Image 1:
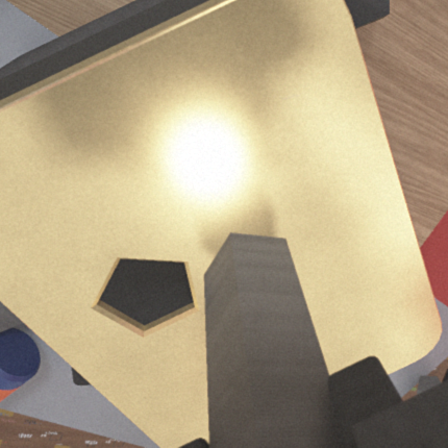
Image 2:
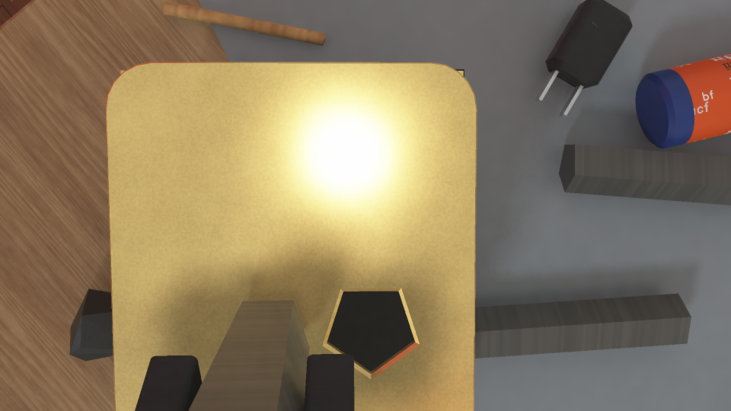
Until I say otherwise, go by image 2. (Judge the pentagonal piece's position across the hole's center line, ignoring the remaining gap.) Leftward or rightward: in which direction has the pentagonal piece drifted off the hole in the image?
Leftward
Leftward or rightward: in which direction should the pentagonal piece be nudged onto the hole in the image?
Rightward
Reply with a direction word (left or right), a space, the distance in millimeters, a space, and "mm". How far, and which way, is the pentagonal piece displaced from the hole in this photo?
left 28.4 mm
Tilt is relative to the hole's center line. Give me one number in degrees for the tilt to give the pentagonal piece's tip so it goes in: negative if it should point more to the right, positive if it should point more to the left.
-2.8°
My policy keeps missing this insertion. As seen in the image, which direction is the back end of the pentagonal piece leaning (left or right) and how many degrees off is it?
Right, 2.8 degrees
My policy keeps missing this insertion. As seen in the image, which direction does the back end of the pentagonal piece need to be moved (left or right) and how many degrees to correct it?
Left, 2.8 degrees
